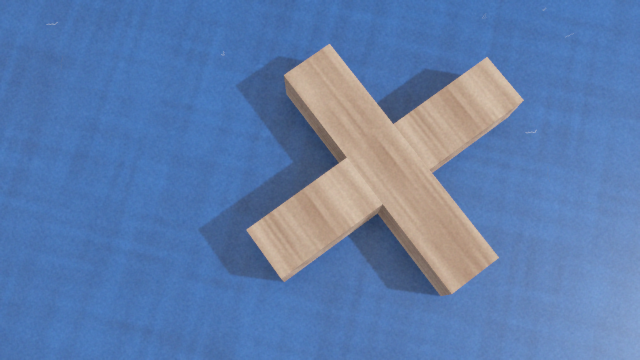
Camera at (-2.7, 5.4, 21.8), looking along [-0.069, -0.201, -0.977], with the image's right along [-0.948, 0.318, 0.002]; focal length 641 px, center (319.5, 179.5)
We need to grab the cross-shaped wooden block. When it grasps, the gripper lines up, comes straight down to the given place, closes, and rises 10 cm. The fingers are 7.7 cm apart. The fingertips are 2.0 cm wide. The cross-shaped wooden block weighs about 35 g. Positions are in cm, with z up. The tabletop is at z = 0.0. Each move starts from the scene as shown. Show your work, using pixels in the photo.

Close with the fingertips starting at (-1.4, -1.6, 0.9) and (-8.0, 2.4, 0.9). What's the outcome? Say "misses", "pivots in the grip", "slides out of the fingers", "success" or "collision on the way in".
Open fingertips: (217, 133) and (441, 180)
Their height above the table: 0.9 cm
Way in: a finger hits the cross-shaped wooden block at (452, 144).
Answer: collision on the way in

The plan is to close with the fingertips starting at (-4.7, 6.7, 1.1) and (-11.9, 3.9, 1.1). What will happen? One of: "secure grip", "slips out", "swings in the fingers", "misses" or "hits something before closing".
Open fingertips: (393, 340) and (568, 185)
Their height above the table: 1.1 cm
Way in: clear.
The fingers overlap it by 0.7 cm from their tips.
Width at the pads: 1.8 cm
Once gripped, the pads press on it head-on.
Weight: about 35 g
Center of mass: (385, 170), 4.0 cm horizontally from the middle of where it's gripped
The pads can hold that.
Answer: secure grip
